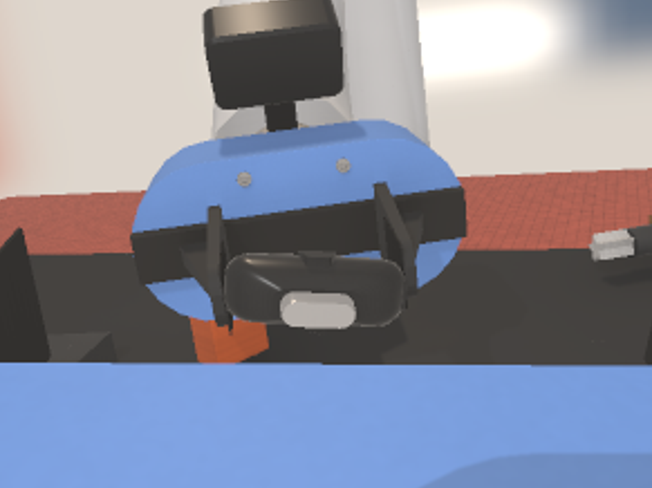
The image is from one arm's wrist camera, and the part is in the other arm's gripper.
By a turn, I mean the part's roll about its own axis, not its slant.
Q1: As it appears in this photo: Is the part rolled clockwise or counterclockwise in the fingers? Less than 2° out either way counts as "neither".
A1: Clockwise
